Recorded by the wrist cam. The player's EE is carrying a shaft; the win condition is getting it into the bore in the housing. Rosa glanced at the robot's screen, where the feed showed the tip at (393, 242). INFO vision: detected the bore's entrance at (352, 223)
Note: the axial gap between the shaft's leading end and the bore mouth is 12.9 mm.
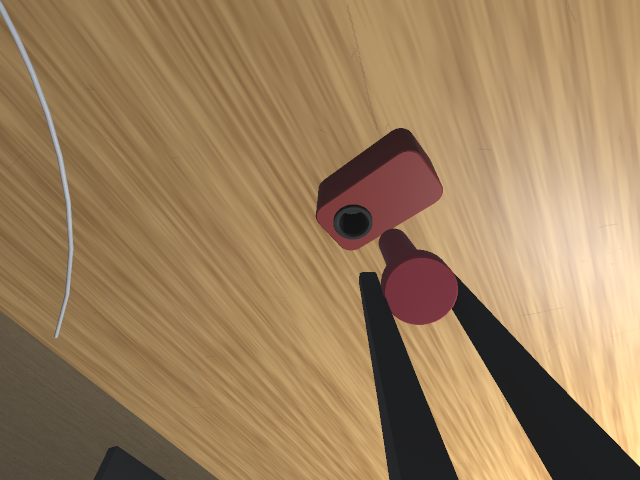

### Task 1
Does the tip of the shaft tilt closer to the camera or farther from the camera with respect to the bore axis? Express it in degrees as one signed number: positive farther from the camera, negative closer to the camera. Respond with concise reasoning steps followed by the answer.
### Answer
Tip at (393, 242)
50 mm back along its center line: (410, 273)
If it were straight, that would be at (406, 314)
The difference has a component of 34.0 px closer to the camera
At about 1.89 px/mm, that's 34.0 / 1.89 = 18.0 mm
Its back end leans asin(18.0 / 50) = 21° that way, so its tip points farther from the camera
Answer: 21

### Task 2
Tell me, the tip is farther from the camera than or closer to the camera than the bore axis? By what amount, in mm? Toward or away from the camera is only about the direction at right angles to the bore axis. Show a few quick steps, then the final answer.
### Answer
Tip at (393, 242), bore at (352, 223)
Gap along the axis ≈ 12.9 mm
Pushed straight in, it lands at (390, 228)
Its miss has a component of 9.5 px farther from the camera
Scale that way ≈ 1.58 px/mm
Offset = 9.5 / 1.58 = 6.0 mm
Answer: Farther, 6.0 mm
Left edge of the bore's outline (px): (338, 225)
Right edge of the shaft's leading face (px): (408, 241)
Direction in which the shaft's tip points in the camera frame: [0.07, -0.23, 0.97]
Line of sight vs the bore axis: 32°
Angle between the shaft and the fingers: 9°
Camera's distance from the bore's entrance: 21.2 cm
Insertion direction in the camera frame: [0.07, -0.57, 0.82]
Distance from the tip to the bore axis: 20.3 mm
